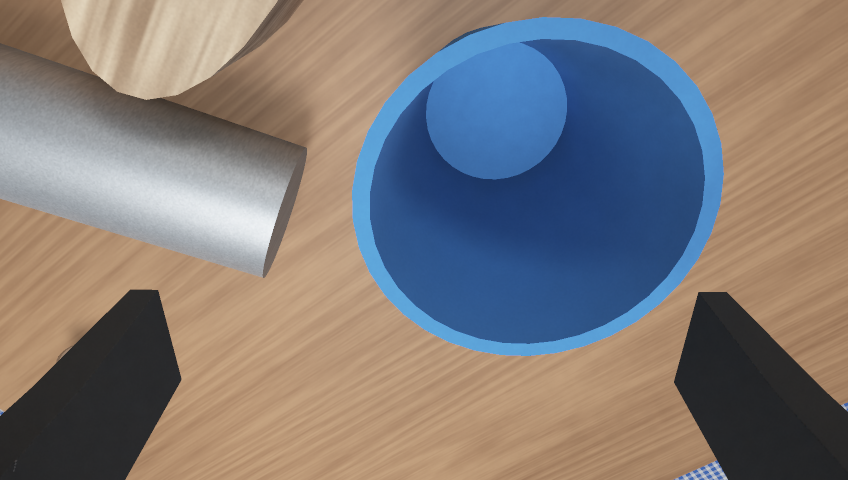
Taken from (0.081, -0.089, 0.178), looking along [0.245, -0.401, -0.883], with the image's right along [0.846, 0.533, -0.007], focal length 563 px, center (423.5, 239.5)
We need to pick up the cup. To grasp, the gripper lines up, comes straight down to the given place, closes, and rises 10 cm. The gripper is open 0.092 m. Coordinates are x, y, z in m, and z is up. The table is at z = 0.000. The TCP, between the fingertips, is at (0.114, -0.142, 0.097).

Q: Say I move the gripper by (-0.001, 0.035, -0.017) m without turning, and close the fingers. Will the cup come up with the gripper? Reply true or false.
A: false

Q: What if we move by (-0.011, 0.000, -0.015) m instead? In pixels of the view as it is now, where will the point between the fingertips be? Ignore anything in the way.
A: (380, 268)

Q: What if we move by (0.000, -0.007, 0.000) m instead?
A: (407, 363)
